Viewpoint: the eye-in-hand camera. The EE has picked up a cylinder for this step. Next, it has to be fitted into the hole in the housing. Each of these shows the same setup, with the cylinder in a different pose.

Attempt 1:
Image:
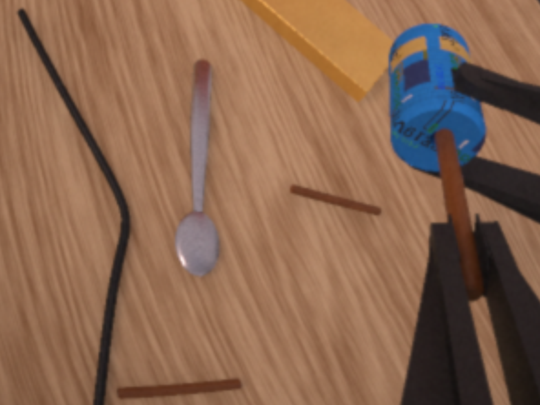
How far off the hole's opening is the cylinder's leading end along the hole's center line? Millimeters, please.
0.5 mm

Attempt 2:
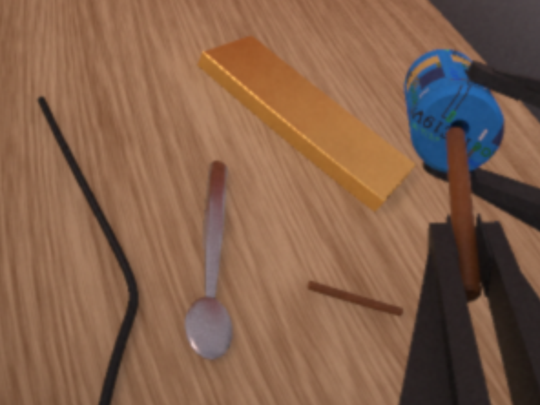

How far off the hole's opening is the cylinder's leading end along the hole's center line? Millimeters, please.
3.4 mm

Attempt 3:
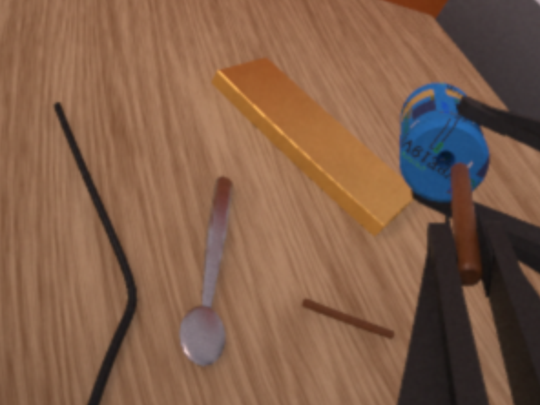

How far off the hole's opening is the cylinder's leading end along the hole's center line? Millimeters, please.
8.6 mm

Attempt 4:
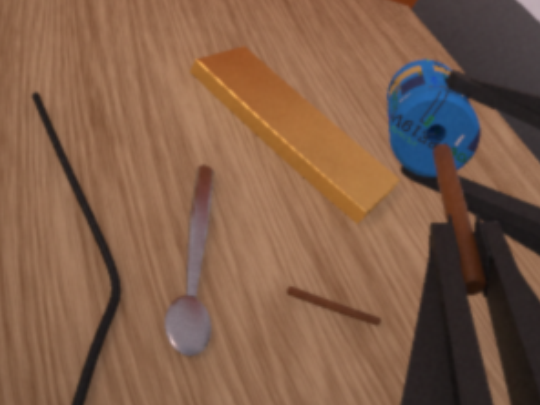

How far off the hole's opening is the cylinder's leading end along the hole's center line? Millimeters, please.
10.2 mm

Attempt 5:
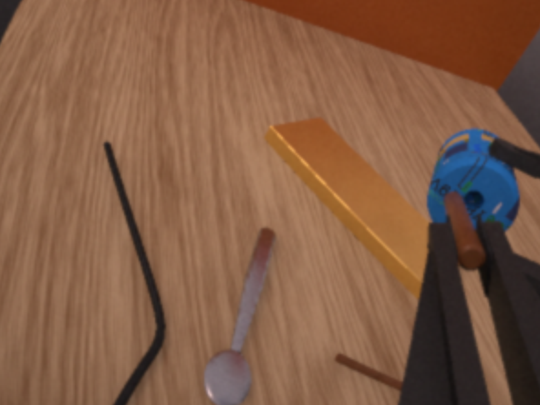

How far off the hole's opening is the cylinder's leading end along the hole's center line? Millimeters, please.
0.5 mm

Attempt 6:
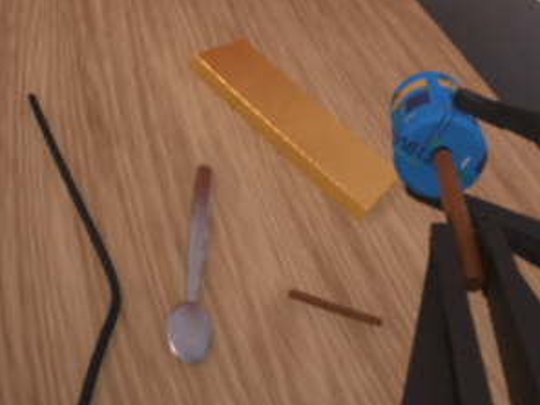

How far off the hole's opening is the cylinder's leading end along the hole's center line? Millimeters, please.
1.3 mm

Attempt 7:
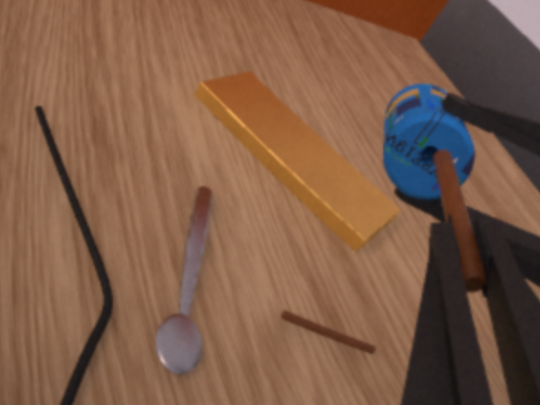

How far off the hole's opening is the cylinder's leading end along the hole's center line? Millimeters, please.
6.5 mm

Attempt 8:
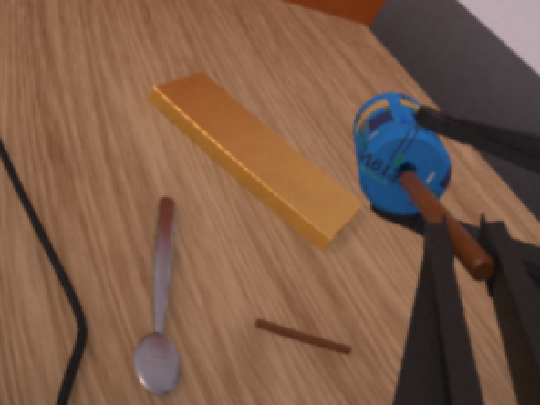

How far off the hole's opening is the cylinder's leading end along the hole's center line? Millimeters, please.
3.2 mm
